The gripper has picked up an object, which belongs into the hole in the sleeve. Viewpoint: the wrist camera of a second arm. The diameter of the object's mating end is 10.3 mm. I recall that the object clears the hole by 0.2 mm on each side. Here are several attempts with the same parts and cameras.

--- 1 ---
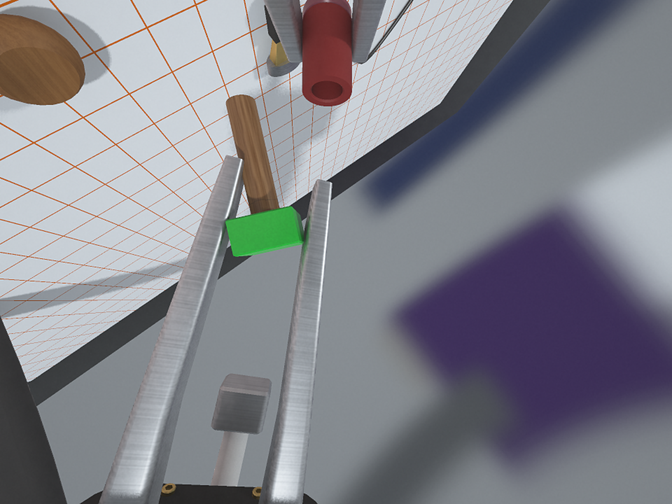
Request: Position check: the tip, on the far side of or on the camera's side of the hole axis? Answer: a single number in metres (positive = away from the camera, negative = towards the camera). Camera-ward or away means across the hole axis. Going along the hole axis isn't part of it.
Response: 0.0086
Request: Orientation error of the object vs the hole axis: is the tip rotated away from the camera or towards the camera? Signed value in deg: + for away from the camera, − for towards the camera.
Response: -1
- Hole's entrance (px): [327, 92]

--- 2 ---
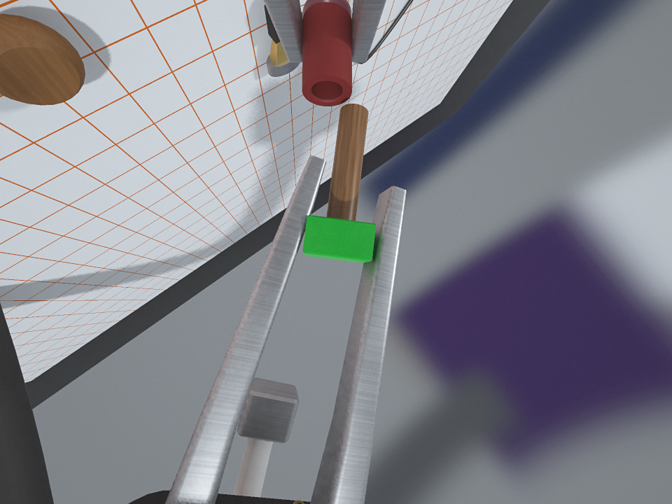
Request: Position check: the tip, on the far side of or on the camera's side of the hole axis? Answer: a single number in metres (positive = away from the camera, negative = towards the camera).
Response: 0.0046
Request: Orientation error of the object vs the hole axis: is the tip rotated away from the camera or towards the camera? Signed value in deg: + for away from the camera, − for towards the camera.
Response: 2
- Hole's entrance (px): [327, 92]
